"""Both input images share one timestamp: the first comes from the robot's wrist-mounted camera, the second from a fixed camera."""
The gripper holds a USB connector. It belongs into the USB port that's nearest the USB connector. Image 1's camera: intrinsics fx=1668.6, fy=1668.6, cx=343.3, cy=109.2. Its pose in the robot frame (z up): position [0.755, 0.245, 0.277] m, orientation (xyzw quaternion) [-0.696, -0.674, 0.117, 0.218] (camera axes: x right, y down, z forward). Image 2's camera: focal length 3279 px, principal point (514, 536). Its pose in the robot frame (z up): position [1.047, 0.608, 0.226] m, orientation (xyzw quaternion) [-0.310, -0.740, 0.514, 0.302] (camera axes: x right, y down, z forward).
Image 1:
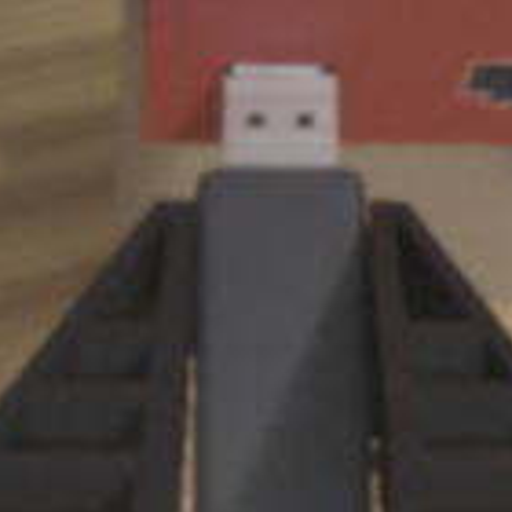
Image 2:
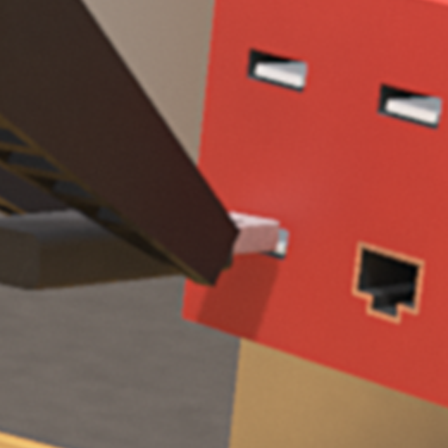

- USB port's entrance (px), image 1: (278, 77)
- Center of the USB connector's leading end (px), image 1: (279, 83)
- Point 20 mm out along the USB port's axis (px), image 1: (287, 245)
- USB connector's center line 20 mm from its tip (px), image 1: (281, 253)
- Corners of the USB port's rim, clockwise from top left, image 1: (223, 66), (336, 67), (331, 88), (220, 87)
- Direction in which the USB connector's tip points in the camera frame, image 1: [-0.03, -0.89, 0.46]
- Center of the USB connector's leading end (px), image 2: (252, 230)
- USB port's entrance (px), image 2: (257, 237)
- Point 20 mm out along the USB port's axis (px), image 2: (168, 247)
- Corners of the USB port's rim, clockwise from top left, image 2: (231, 213), (288, 231), (284, 261), (228, 243)
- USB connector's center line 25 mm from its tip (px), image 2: (135, 242)
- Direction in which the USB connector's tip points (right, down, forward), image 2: [0.65, -0.14, 0.74]
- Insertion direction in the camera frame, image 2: [0.63, -0.15, 0.77]
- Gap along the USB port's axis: 1.4 mm
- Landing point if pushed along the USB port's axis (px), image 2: (258, 230)
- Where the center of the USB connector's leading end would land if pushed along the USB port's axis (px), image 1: (279, 72)
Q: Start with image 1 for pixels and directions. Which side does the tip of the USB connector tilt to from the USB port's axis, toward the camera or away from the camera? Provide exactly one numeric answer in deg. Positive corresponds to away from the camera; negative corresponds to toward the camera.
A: 0
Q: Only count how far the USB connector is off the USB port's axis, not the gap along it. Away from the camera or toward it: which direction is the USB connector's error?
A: Toward the camera.
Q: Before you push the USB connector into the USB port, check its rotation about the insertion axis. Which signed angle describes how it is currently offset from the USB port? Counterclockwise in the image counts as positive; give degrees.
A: +6°
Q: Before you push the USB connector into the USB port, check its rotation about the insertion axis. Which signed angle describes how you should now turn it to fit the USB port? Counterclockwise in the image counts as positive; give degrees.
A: -6°
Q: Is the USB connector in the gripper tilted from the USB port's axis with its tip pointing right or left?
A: Right
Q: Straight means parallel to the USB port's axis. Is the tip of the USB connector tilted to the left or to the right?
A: The tip is tilted to the right.
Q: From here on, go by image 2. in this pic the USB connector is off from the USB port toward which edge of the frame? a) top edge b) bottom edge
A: a
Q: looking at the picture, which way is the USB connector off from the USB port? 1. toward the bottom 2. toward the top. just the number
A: 2
